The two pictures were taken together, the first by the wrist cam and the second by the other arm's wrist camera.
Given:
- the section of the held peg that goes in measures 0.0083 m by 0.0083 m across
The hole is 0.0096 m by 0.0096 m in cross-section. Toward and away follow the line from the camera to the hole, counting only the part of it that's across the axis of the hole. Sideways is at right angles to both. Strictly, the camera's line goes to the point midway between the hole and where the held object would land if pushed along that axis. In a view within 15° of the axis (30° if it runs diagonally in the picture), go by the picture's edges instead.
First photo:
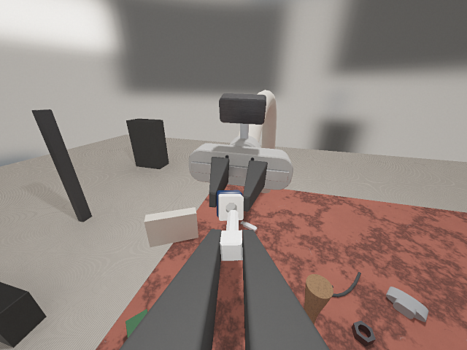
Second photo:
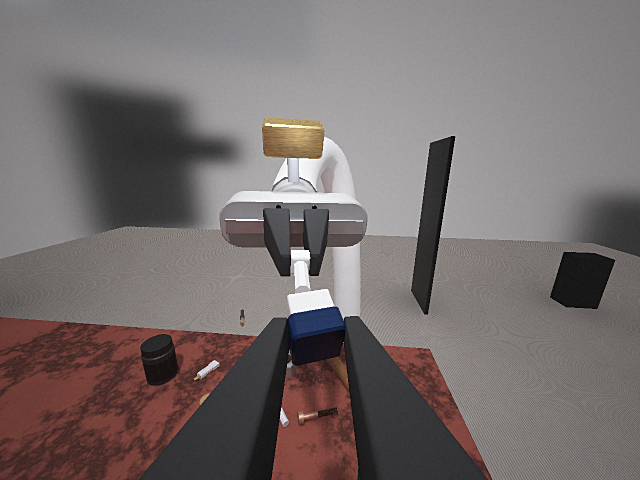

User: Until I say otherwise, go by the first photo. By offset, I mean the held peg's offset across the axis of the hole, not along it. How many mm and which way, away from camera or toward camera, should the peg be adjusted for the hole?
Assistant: 1.6 mm toward the camera.
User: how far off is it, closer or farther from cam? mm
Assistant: farther, 1.6 mm
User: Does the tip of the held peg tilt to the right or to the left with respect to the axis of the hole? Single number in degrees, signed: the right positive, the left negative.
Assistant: 13.0
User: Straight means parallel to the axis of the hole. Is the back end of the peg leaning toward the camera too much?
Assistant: No
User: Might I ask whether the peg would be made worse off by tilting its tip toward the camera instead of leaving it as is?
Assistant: Yes
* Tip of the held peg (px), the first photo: [233, 214]
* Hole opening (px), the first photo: [231, 208]
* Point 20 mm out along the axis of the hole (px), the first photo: [234, 215]
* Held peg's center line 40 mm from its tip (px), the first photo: [231, 249]
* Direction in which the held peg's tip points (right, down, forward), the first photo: [0.02, -0.31, 0.95]
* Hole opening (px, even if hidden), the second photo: [307, 305]
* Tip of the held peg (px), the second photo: [302, 291]
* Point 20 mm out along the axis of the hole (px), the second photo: [299, 278]
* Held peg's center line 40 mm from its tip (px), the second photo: [299, 259]
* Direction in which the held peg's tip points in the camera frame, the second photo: [0.12, 0.39, -0.91]
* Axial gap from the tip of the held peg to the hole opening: 11.4 mm
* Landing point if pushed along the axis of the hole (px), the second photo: [307, 307]
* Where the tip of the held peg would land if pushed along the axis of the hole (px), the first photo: [231, 210]
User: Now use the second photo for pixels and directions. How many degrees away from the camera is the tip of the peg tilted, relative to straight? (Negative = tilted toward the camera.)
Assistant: -14.4°
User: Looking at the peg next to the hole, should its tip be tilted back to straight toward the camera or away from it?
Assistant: Its tip should be tilted back away from the camera.
